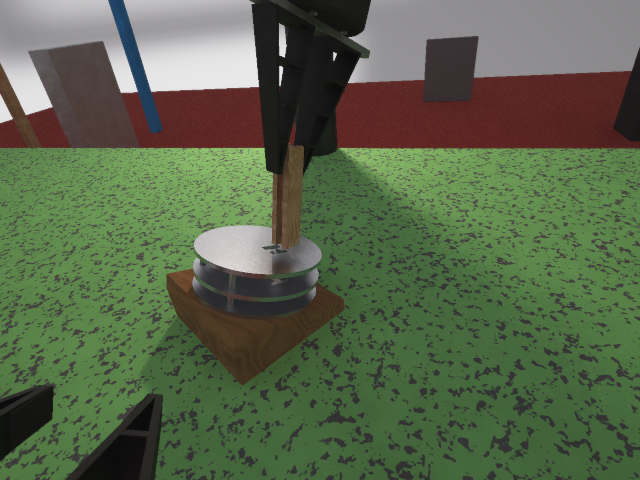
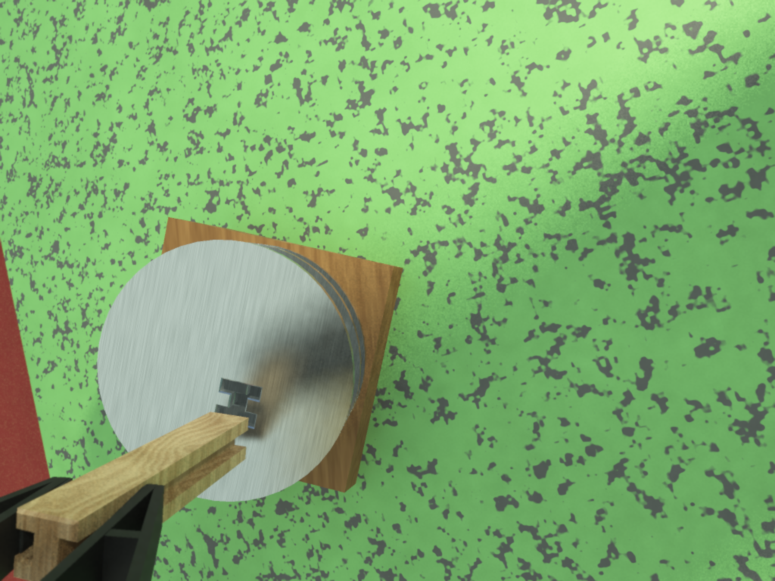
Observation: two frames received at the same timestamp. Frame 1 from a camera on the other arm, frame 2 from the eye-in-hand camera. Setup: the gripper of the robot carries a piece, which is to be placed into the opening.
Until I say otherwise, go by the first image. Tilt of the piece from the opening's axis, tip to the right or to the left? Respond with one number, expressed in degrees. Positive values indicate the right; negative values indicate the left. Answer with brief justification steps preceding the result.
Tip at [285, 244]
50 mm back along its center line: [287, 184]
If it were straight, that would be at [293, 183]
The difference has a component of 5.5 px to the left
At about 1.32 px/mm, that's 5.5 / 1.32 = 4.2 mm
Its back end leans asin(4.2 / 50) = 5° that way, so its tip points to the right
So: 5

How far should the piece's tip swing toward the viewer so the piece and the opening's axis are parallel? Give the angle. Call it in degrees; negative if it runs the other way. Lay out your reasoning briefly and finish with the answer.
If it were straight, the piece would be seen about 69° from end-on
It's seen about 65° from end-on
Its back end leans 69 - 65 = 4° toward the viewer, so its tip points away from the viewer
So: 4

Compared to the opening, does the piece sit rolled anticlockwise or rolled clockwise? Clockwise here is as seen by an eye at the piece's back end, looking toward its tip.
anticlockwise

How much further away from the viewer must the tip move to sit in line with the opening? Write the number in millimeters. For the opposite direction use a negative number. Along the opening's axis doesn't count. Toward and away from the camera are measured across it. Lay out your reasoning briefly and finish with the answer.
The first image: tip at [285, 244], opening at [275, 249]
The second image: tip at [228, 434], opening at [237, 403]
Let g be the gap along the axis, d the offset away from the first image's camera, and s the offset to the right in the first image
s ≈ 7.5 mm
In the first image it looks 5.1 mm out along the axis: 0.93 g + 0.37 d = 5.1
In the second image it looks 9.1 mm out along the axis: 0.45 g - 0.89 d - 0.02 s = 9.1
Solving: g = 8.0 mm, d = -6.3 mm
So: 6.3
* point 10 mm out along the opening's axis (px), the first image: [276, 238]
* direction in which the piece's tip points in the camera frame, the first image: [-0.07, 0.91, 0.41]
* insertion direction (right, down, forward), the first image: [-0.15, 0.93, 0.34]
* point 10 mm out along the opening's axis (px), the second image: [227, 410]
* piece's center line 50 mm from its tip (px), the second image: [136, 492]
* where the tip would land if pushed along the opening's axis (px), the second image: [237, 427]
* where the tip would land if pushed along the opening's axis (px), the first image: [284, 253]
